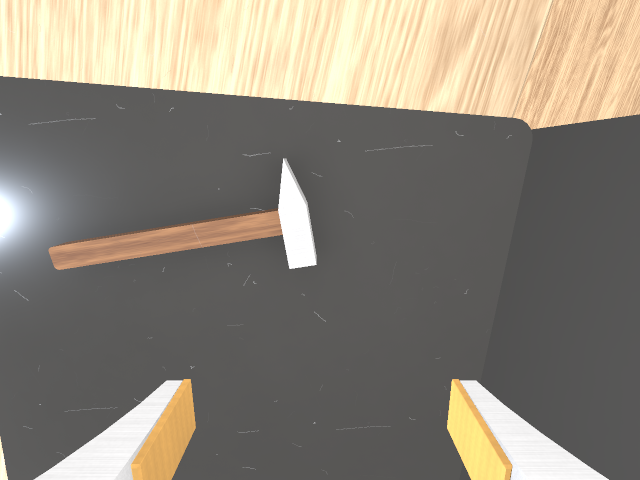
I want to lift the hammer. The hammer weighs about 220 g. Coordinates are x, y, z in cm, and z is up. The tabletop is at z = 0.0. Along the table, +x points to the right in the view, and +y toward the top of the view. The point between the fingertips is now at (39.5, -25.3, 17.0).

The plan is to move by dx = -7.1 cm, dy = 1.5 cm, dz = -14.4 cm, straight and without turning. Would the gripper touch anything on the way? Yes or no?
No

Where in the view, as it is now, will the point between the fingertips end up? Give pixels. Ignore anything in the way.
(219, 238)
